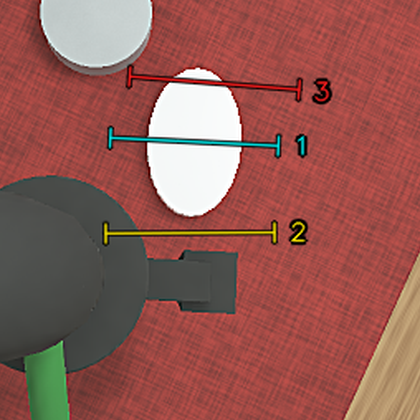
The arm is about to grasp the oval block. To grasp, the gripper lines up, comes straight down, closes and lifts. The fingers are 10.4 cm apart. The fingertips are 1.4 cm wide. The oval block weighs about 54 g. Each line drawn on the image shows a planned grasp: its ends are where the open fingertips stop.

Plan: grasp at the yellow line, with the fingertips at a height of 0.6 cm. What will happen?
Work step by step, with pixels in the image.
Open fingertips: (105, 233) and (274, 232)
Way in: clear.
Between the pads: nothing. They close 0.3 cm to the side of it.
Answer: The fingers miss it, and close on air.
